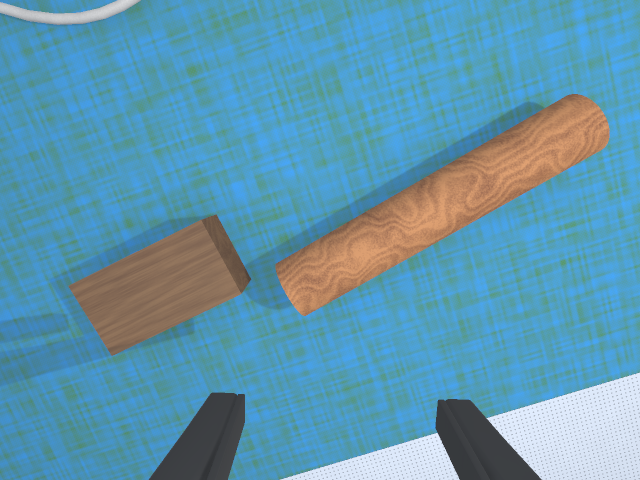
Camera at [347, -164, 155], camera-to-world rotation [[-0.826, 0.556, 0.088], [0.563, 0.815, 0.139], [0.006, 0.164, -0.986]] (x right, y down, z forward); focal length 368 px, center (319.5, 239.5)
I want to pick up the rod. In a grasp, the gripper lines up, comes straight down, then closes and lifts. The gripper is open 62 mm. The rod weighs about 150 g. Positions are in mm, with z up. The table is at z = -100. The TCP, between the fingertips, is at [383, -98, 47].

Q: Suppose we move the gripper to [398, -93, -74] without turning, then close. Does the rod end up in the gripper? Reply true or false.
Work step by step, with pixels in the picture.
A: Open fingertips: [266, 312] and [361, 315]
Their height above the table: 26 mm
Way in: clear.
The fingers overlap it by 10 mm from their tips.
They only catch its edge, so the first finger pushes it aside.
Answer: false

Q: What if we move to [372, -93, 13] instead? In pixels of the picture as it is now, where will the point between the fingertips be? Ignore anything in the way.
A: [363, 357]

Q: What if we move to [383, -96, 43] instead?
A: [344, 409]

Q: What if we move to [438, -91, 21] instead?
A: [235, 453]

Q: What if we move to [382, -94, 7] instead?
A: [341, 360]
